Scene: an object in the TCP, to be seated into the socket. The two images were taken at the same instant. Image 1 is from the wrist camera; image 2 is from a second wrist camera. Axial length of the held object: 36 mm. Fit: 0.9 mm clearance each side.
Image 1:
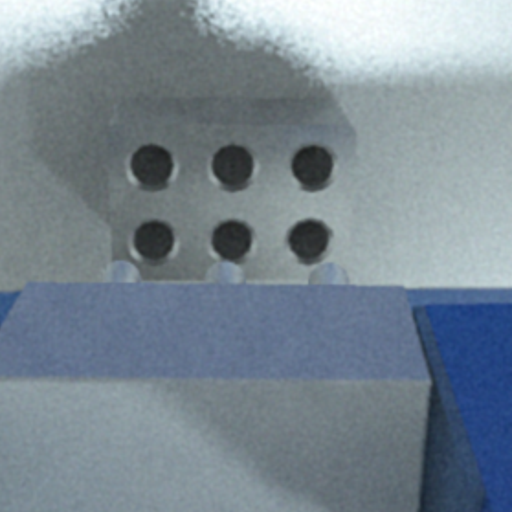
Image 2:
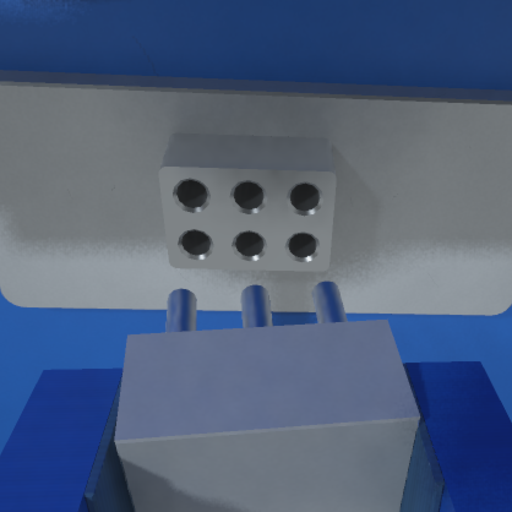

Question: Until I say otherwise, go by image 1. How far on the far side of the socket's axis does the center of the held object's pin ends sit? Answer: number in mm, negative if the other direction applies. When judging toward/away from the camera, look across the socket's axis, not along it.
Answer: 1.7

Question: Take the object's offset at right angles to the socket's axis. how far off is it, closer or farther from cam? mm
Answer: farther, 1.7 mm

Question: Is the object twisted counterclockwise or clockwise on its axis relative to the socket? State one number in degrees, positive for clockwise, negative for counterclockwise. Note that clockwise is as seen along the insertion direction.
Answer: -1

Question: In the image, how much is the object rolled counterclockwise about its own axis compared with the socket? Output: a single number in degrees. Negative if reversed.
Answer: 1

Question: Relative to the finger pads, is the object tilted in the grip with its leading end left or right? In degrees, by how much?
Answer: 4° right

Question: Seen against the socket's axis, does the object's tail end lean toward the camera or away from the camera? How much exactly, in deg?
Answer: 1° toward

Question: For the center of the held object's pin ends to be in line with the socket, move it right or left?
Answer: Right

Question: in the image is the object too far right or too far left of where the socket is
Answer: too far left

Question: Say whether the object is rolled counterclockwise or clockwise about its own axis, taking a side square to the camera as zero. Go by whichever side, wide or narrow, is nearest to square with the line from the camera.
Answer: Counterclockwise
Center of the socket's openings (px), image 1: [232, 205]
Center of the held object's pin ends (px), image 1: [225, 327]
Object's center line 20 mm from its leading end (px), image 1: [215, 414]
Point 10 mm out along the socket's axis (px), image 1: [235, 228]
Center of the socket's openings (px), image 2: [249, 222]
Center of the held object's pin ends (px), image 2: [256, 324]
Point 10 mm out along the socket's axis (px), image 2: [247, 247]
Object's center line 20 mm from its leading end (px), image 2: [264, 407]
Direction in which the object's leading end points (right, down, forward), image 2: [-0.13, -0.68, 0.72]
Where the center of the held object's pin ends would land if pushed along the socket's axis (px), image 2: [260, 214]
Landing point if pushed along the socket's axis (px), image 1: [215, 217]
